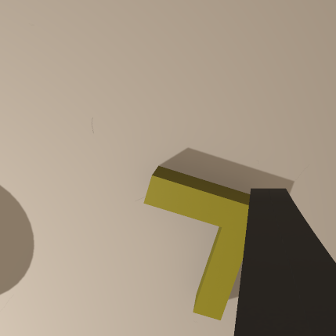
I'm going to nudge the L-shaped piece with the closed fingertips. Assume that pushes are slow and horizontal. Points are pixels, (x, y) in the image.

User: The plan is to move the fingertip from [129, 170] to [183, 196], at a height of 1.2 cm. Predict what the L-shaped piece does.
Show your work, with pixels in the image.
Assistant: In the image, it goes mostly right.
The center of mass is at [212, 232].
The push's line passes above the center of mass.
Pushing right, above the center of mass, turns it clockwise.
Answer: It slides, and turns clockwise by about 10° (seen from above).
